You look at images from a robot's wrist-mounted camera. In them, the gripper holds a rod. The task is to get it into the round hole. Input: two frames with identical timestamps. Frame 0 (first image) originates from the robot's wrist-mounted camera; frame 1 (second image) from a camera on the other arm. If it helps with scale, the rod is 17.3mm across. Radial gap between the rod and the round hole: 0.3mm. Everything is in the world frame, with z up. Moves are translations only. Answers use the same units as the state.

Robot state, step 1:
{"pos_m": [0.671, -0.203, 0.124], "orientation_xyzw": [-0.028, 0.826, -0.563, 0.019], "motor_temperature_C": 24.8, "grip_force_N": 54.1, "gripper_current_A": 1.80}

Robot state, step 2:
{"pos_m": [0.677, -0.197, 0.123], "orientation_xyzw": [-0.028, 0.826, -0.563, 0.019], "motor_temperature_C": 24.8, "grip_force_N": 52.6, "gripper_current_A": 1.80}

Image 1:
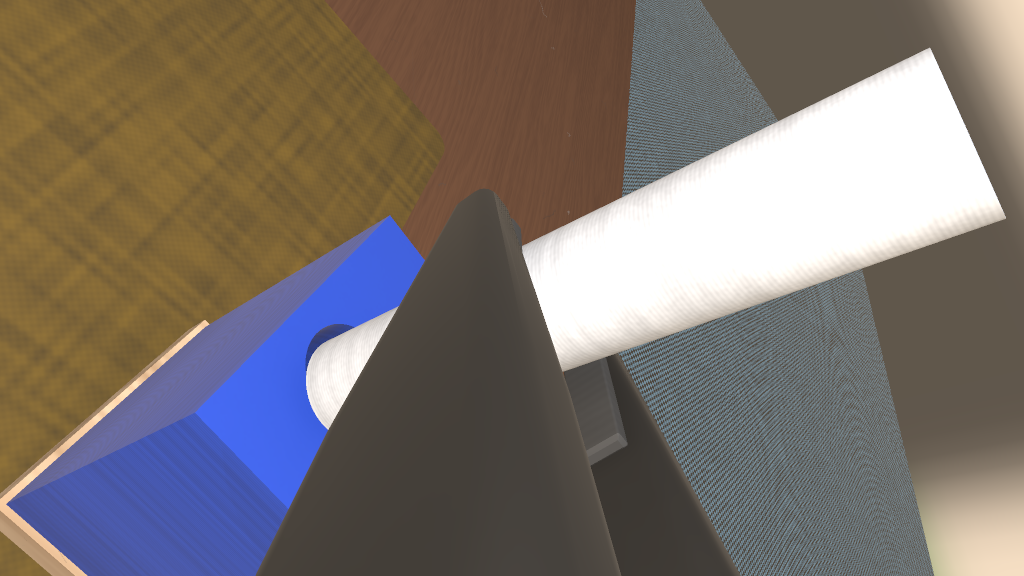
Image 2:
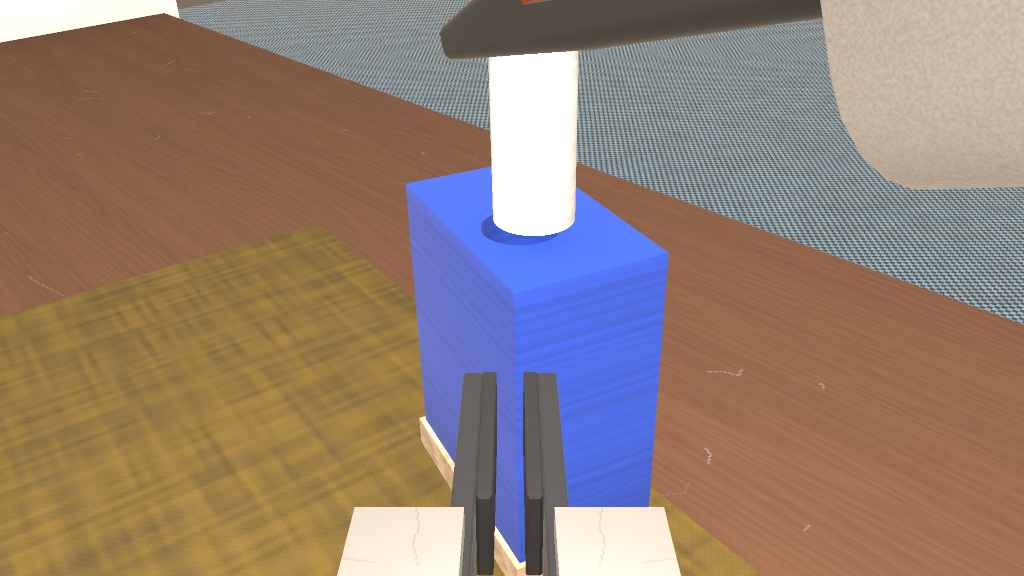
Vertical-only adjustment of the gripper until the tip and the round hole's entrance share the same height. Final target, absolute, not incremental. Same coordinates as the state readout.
[0.677, -0.197, 0.119]
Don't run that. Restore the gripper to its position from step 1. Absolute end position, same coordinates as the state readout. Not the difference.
[0.671, -0.203, 0.124]
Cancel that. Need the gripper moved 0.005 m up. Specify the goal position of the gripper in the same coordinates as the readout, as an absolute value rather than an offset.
[0.677, -0.197, 0.128]
